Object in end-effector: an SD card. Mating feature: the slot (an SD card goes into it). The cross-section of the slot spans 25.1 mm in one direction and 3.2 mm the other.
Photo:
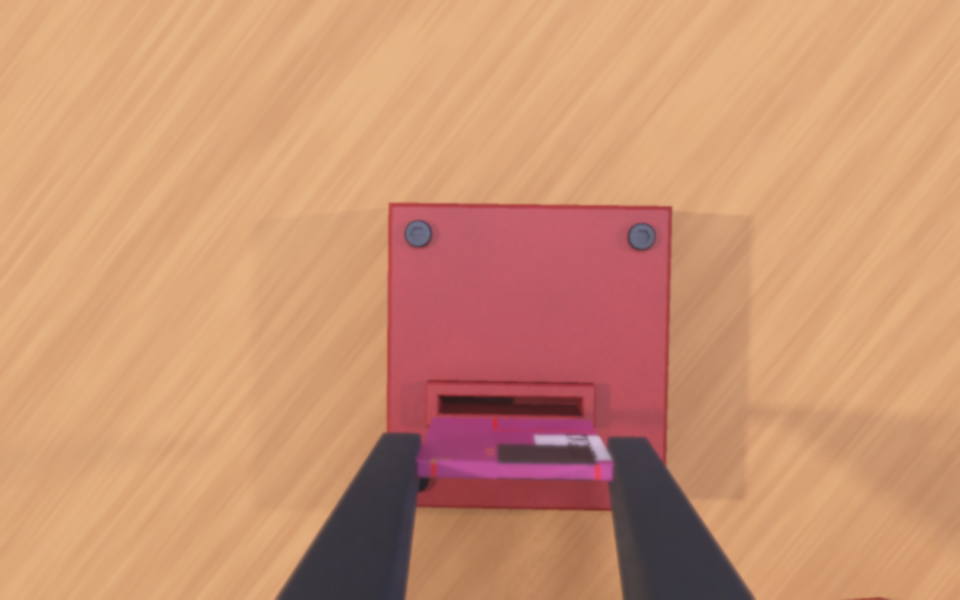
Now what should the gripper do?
It's lined up and straight, so push it straight in.
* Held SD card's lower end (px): (511, 425)
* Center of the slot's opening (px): (510, 406)
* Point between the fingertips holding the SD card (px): (513, 448)
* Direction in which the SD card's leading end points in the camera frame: [0.02, -0.05, 1.00]
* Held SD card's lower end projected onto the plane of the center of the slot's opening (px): (510, 404)
